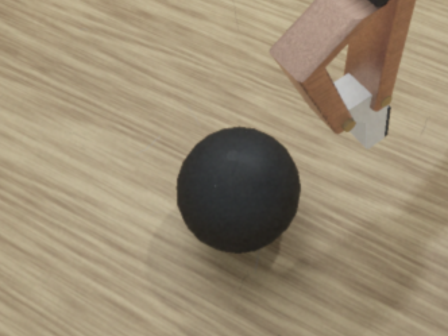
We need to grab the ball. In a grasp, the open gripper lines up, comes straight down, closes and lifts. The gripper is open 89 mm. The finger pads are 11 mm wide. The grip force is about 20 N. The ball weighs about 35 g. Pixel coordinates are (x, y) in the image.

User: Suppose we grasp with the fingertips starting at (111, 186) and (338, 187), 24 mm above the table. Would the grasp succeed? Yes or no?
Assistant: Yes
